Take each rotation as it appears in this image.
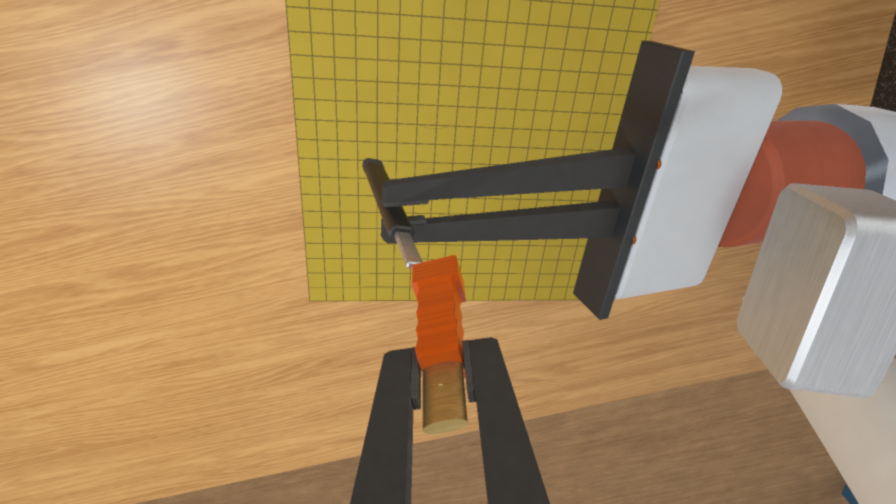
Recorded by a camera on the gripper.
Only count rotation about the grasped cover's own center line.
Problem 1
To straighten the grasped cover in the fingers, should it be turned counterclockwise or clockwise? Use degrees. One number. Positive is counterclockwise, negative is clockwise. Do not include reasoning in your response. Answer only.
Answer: -6.6
